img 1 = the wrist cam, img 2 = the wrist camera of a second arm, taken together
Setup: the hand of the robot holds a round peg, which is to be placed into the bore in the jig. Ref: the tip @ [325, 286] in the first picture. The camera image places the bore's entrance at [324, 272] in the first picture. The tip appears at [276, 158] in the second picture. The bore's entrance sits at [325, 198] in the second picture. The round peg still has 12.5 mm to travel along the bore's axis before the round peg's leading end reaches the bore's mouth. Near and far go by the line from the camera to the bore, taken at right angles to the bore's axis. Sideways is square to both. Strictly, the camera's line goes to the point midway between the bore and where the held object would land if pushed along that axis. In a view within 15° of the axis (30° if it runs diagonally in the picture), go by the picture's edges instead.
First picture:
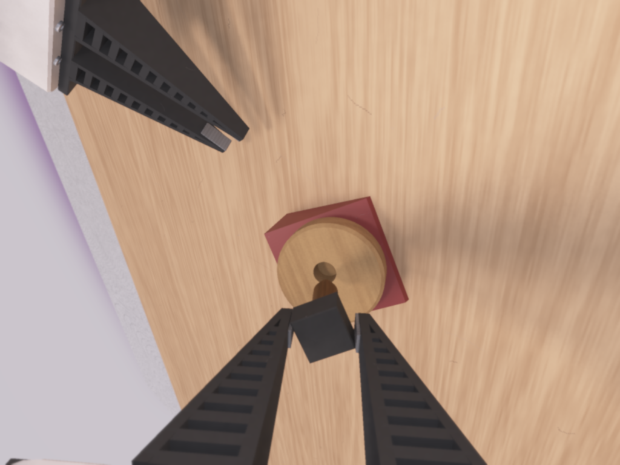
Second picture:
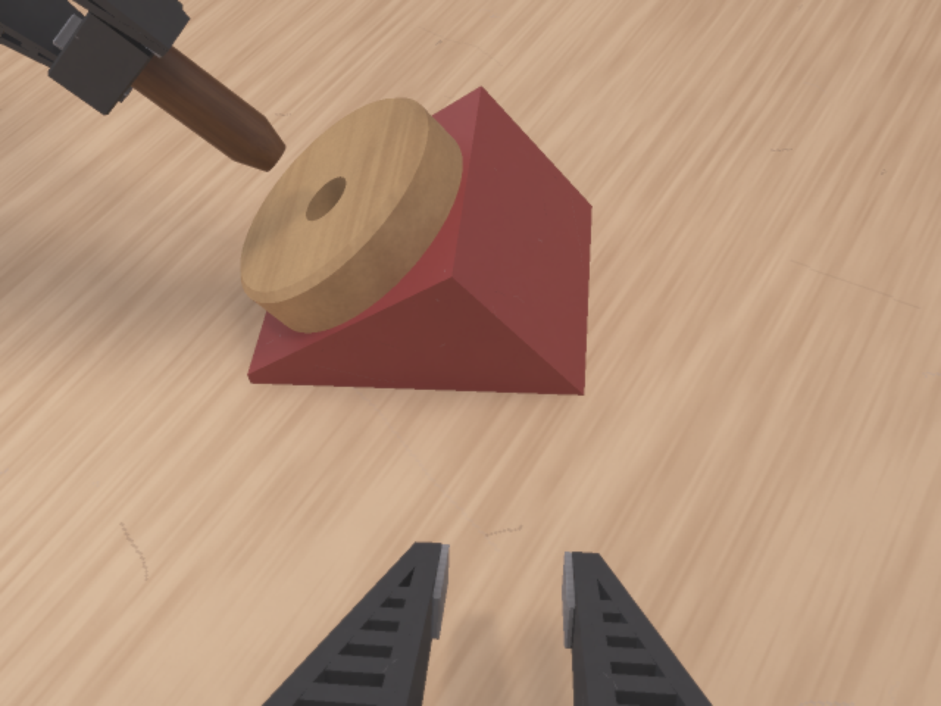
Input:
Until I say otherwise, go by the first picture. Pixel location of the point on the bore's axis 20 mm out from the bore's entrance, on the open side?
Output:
[315, 289]
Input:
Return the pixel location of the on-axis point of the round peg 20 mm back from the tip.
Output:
[324, 306]
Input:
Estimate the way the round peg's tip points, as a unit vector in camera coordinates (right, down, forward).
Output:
[0.06, -0.30, 0.95]
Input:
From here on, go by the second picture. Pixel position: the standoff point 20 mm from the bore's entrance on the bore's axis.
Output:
[255, 136]
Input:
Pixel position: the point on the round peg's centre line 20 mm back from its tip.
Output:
[193, 97]
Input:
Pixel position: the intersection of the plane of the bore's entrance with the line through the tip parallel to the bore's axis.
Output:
[319, 196]
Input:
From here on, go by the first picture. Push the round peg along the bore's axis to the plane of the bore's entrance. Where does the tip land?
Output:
[331, 275]
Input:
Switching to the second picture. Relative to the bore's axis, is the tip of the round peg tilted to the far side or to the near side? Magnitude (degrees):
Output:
9 deg to the near side
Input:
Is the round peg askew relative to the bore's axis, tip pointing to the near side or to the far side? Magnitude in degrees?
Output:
9 deg to the near side
